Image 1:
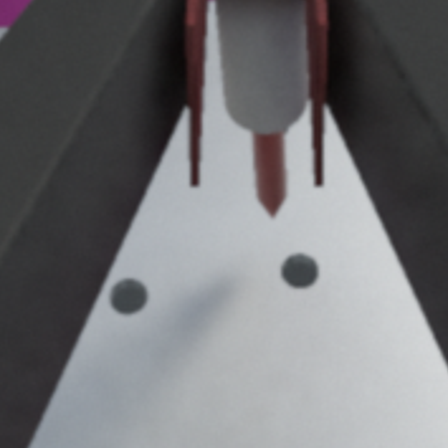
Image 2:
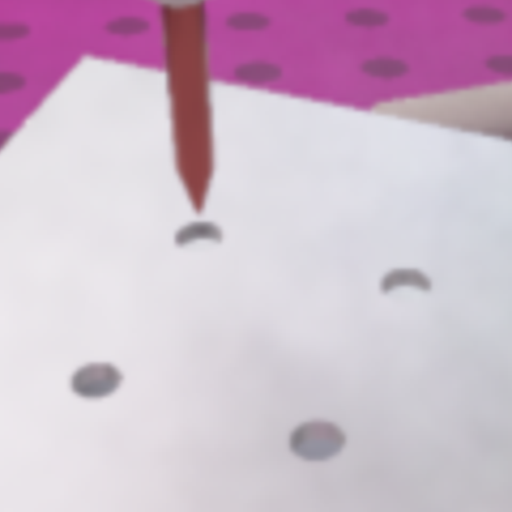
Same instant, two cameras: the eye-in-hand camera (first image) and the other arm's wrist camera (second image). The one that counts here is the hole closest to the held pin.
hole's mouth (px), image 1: [299, 271]
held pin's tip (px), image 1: [272, 216]
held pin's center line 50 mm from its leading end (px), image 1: [261, 15]
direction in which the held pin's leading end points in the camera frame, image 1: [0.04, 0.67, 0.74]
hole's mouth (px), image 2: [198, 236]
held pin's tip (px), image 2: [199, 214]
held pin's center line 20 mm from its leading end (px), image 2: [187, 66]
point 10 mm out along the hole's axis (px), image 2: [190, 168]
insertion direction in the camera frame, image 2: [0.07, 0.76, 0.64]
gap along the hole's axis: 8 mm
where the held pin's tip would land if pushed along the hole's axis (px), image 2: [205, 269]
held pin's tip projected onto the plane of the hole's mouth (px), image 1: [272, 243]
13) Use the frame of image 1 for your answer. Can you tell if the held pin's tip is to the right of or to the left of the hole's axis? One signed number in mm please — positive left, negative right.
4
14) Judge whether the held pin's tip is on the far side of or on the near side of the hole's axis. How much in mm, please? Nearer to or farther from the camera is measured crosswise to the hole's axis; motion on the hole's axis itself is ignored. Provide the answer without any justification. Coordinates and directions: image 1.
far side, 4 mm
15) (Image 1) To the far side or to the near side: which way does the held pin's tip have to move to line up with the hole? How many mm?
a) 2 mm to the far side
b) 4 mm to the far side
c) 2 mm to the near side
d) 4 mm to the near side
d
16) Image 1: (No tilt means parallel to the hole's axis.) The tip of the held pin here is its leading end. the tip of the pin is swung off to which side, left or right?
right
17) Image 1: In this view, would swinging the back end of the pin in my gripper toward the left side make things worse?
Yes
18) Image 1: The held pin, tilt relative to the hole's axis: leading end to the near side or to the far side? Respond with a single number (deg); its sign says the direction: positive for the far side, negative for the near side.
0
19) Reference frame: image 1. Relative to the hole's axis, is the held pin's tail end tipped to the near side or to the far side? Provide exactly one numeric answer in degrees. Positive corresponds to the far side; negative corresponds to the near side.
0
